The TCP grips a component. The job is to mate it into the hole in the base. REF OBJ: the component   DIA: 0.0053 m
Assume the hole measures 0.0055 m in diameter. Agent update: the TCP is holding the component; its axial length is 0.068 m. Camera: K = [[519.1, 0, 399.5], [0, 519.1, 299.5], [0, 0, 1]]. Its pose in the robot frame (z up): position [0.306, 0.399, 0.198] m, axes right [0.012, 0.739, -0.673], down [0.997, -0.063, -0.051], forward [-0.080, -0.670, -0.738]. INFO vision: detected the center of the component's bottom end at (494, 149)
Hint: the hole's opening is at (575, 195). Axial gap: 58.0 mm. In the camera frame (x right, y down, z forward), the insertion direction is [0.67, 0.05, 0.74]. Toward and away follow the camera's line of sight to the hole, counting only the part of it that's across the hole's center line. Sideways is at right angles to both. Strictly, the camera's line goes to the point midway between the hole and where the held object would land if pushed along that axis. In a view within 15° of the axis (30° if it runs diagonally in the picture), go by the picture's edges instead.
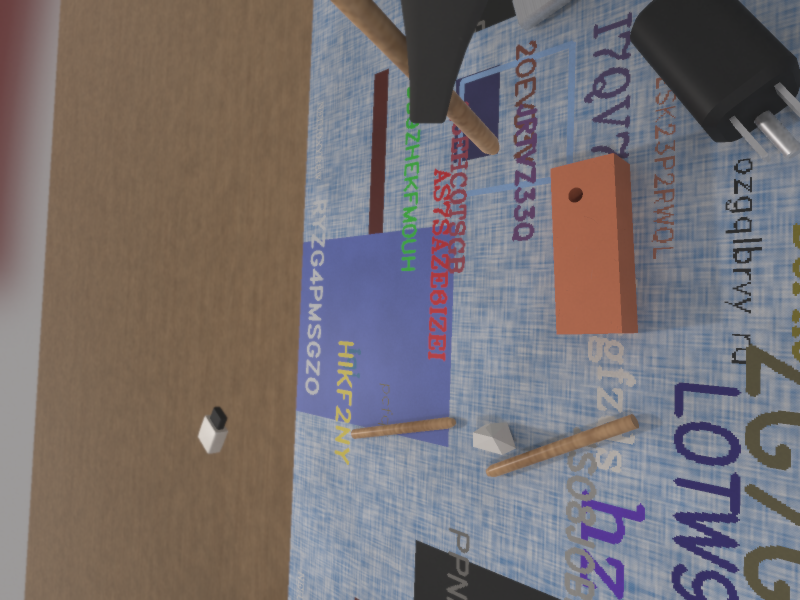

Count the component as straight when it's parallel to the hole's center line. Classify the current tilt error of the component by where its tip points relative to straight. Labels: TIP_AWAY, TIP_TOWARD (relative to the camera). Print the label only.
TIP_AWAY
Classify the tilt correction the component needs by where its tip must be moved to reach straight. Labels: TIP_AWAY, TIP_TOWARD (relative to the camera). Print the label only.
TIP_TOWARD
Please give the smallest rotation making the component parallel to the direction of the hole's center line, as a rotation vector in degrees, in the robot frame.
[9, 7, 0]
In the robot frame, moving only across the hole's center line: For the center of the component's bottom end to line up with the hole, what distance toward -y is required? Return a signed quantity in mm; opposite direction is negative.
1.8
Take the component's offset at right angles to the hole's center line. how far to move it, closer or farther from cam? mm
farther, 0.9 mm
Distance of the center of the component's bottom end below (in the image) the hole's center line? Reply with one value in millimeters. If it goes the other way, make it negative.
-1.8
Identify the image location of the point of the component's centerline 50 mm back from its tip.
(396, 47)
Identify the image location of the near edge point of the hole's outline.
(581, 198)
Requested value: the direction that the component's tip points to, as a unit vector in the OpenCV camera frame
[0.54, 0.18, 0.82]
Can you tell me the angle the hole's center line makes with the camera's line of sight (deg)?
27°
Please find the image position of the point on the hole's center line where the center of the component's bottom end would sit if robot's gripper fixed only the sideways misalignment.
(488, 154)
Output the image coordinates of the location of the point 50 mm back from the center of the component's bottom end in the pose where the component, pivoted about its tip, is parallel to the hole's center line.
(365, 86)
